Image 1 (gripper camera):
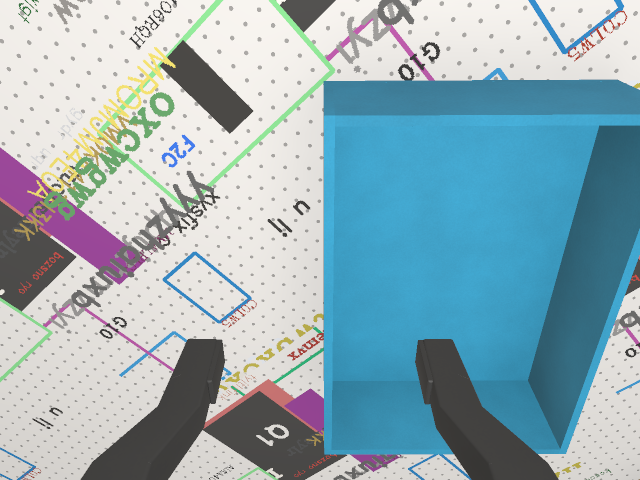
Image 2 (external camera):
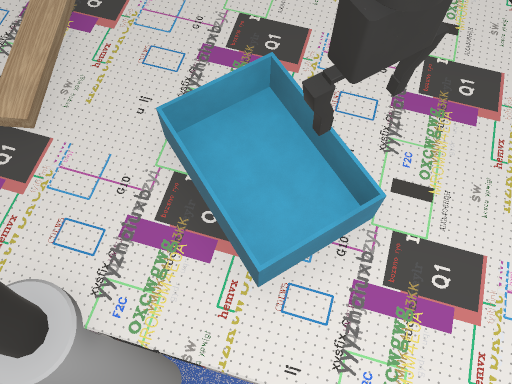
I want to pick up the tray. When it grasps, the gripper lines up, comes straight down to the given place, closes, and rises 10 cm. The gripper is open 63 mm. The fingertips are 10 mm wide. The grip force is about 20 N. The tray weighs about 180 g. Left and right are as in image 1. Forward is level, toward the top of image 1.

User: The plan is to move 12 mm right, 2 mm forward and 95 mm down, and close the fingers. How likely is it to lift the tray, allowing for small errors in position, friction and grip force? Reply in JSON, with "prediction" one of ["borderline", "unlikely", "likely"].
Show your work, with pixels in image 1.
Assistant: Open fingertips: [280, 211] and [410, 211]
Their height above the table: 13 mm
Way in: clear.
The fingers overlap it by 40 mm from their tips.
Width at the pads: 3 mm
Once gripped, the pads press on it head-on.
Weight: about 180 g
Center of mass: [452, 276], 73 mm horizontally from the middle of where it's gripped
The pads can hold that.
Answer: {"prediction": "likely"}

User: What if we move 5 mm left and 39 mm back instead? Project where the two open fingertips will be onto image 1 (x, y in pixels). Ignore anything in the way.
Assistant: [219, 429] and [391, 430]

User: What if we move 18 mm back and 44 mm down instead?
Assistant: [245, 309] and [395, 309]

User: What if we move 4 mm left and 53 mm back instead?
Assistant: [225, 455] and [391, 455]

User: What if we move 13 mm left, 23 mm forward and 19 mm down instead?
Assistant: [188, 259] and [375, 259]

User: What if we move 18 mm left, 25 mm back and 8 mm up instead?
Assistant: [174, 423] and [360, 423]

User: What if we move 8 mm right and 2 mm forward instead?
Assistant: [248, 346] and [442, 346]

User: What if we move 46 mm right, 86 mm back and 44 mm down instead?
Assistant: [350, 419] and [479, 419]
